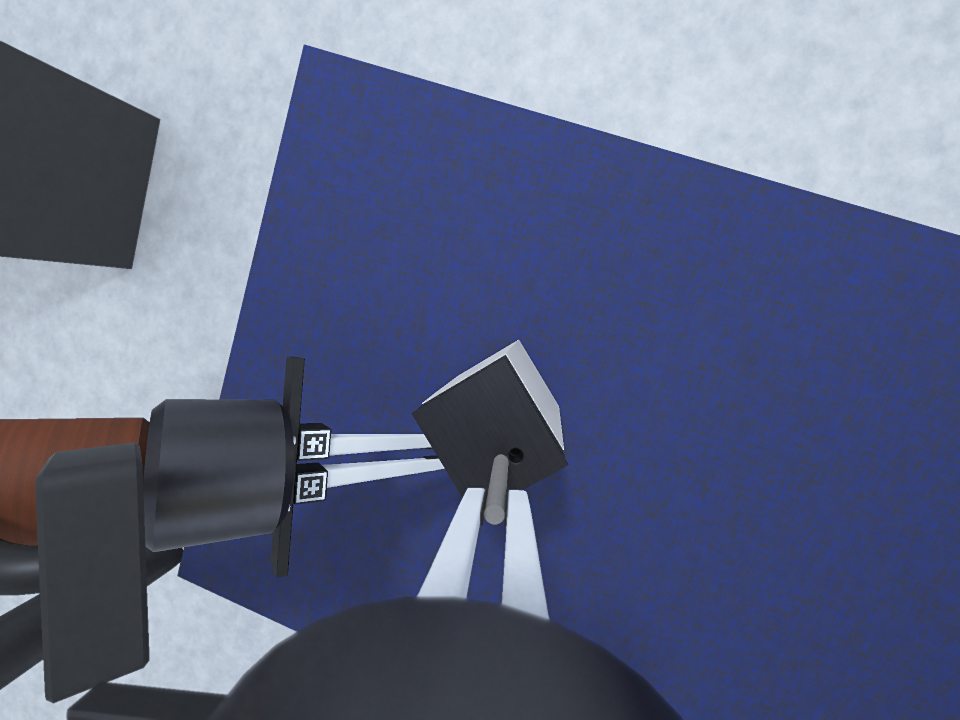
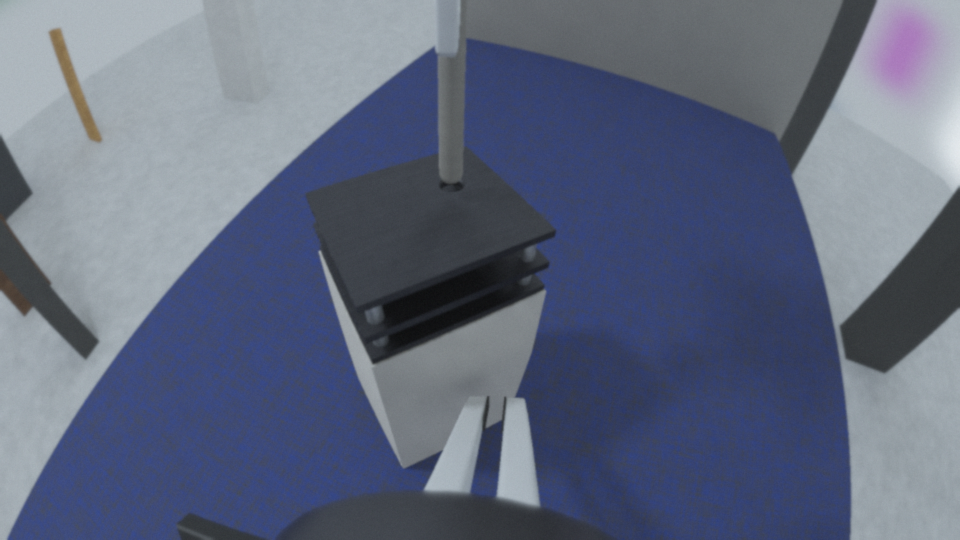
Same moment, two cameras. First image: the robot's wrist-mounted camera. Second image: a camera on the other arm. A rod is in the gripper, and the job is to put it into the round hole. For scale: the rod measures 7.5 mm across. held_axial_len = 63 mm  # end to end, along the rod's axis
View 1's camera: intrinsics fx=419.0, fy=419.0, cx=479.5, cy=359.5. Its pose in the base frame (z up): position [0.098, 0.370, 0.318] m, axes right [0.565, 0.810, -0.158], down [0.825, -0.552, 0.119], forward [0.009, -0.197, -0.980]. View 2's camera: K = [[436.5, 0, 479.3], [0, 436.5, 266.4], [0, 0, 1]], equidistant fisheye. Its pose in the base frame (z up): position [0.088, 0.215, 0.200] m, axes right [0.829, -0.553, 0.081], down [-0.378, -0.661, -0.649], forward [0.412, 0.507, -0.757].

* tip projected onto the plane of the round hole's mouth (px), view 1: (501, 456)
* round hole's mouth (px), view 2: (451, 184)
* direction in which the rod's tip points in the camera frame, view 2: [-0.04, 0.70, 0.71]
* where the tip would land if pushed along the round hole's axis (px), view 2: (451, 196)
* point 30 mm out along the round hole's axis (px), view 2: (452, 105)
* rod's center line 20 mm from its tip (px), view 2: (451, 126)
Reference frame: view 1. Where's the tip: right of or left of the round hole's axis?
left
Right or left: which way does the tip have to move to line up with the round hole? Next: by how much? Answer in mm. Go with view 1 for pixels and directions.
7.3 mm right
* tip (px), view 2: (451, 181)
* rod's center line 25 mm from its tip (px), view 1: (499, 477)
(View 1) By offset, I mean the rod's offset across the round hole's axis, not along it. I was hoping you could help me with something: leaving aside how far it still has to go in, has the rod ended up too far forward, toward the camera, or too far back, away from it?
back
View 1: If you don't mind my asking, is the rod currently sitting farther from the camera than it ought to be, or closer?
farther
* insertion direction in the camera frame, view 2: [-0.04, 0.70, 0.71]
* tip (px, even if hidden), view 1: (501, 459)
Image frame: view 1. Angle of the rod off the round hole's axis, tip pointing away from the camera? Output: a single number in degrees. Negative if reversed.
0
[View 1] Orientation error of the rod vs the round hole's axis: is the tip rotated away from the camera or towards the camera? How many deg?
0°
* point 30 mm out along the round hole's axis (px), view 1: (515, 476)
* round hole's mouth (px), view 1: (515, 456)
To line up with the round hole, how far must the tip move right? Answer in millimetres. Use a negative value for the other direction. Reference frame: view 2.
0.3
